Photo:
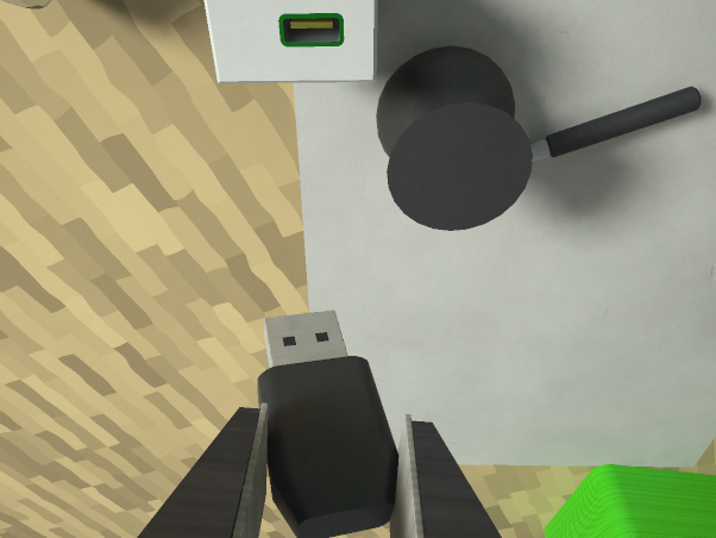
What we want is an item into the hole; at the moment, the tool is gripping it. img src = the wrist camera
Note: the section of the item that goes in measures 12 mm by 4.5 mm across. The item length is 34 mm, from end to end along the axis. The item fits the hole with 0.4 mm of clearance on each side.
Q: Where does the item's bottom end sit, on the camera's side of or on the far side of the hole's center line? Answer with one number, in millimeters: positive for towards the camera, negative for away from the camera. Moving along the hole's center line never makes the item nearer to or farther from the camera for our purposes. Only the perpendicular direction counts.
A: -26

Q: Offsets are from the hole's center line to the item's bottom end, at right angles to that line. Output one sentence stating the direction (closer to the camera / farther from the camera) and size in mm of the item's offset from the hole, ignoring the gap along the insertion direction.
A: The item is 26 mm farther from the camera.

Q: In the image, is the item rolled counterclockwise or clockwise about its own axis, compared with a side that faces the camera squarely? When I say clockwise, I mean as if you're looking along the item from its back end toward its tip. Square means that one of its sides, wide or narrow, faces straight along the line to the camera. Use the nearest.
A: Clockwise

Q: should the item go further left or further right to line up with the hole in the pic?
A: further left

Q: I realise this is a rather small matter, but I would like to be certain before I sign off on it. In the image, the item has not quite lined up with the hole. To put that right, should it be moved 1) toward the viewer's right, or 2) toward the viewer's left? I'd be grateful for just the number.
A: 2

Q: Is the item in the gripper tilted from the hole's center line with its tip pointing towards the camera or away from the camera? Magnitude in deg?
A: 2.1° towards

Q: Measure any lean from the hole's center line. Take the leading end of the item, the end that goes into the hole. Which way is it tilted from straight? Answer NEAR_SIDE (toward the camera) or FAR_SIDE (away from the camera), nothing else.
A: NEAR_SIDE

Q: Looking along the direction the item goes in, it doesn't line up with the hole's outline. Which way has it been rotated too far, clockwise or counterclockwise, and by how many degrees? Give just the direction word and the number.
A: clockwise 5.7

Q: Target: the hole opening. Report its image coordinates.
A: (311, 30)

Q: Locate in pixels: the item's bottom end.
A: (299, 321)

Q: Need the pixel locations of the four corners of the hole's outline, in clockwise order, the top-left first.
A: (282, 18), (339, 17), (339, 41), (284, 42)

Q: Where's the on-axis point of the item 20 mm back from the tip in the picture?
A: (323, 424)

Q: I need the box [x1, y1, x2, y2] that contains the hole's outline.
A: [282, 17, 339, 42]

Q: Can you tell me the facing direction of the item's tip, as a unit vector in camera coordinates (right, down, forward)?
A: [-0.23, -0.69, 0.69]

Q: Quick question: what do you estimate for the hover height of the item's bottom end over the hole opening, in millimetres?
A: 67

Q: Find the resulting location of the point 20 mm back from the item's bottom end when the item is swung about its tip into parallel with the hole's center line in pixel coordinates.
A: (287, 421)

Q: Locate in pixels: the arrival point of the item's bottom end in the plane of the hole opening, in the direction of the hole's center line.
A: (320, 140)
